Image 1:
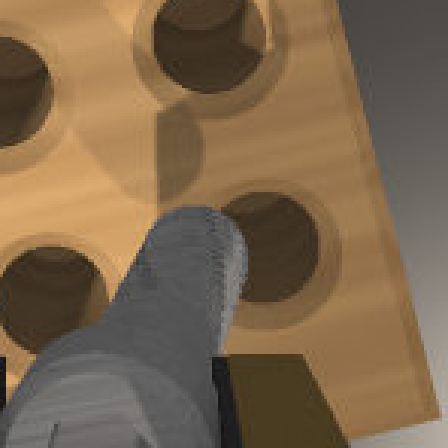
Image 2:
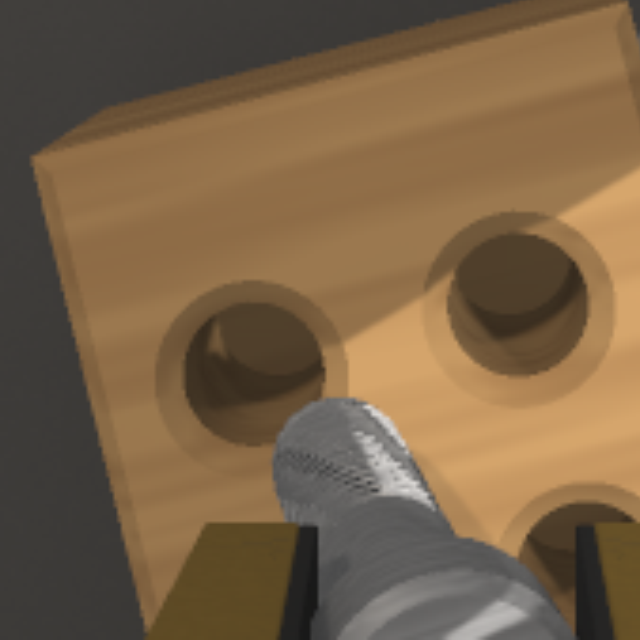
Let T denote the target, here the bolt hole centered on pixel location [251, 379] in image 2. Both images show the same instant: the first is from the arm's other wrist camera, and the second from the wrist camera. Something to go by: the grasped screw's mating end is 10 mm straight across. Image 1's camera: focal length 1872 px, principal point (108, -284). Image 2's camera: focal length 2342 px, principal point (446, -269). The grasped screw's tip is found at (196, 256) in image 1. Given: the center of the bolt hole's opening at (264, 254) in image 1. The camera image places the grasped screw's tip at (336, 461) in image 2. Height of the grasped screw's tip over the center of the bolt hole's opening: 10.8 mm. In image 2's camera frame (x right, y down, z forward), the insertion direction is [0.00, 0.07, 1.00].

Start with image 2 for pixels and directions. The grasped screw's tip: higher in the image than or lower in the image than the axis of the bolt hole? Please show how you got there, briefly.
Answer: Tip at (336, 461), bolt hole at (251, 379)
Gap along the axis ≈ 10.8 mm
Pushed straight in, it lands at (343, 427)
Its miss has a component of 48.0 px down in the image
Scale that way ≈ 13.02 px/mm
Offset = 48.0 / 13.02 = 3.7 mm
So: lower

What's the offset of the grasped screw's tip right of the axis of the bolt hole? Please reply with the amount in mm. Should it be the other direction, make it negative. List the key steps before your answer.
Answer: Tip at (336, 461), bolt hole at (251, 379)
Gap along the axis ≈ 10.8 mm
Pushed straight in, it lands at (343, 427)
Its miss has a component of 91.7 px right
Scale that way ≈ 12.81 px/mm
Offset = 91.7 / 12.81 = 7.2 mm
So: 7.2

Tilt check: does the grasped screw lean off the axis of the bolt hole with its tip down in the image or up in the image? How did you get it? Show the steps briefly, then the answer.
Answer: Tip at (336, 461)
30 mm back along its center line: (402, 604)
If it were straight, that would be at (313, 583)
The difference has a component of 23.6 px down in the image
At about 16.83 px/mm, that's 23.6 / 16.83 = 1.4 mm
Its tail end leans asin(1.4 / 30) = 3° that way, so its tip points up in the image
So: up

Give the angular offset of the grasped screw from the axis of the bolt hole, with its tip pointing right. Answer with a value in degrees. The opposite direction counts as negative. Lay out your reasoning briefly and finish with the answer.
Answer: Tip at (336, 461)
30 mm back along its center line: (402, 604)
If it were straight, that would be at (313, 583)
The difference has a component of 88.1 px right
At about 16.47 px/mm, that's 88.1 / 16.47 = 5.3 mm
Its tail end leans asin(5.3 / 30) = 10° that way, so its tip points left
So: -10
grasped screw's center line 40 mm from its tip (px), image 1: (122, 426)
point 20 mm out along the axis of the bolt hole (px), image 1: (283, 335)
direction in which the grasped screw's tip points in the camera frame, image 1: [0.18, -0.02, 0.98]
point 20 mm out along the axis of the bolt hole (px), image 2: (228, 439)
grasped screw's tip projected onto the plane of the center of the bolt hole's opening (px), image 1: (191, 217)
